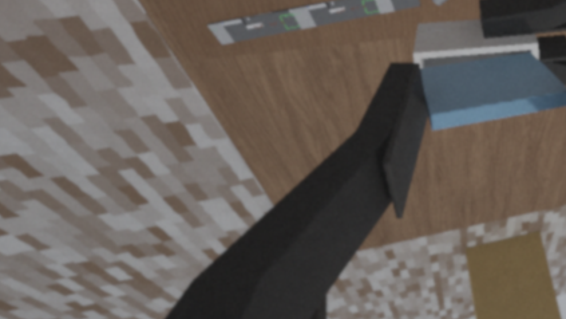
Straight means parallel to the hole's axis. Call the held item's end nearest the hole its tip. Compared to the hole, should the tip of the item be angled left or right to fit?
Right.
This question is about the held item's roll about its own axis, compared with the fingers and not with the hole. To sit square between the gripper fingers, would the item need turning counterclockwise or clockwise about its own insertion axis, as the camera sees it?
Clockwise
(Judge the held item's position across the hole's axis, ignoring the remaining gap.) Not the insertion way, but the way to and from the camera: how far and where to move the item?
5 mm farther from the camera
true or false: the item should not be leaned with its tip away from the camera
true
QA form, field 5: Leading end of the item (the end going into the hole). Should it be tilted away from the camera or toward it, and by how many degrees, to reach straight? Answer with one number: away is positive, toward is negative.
-11.4°
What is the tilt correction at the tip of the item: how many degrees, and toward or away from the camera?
11.4° toward the camera
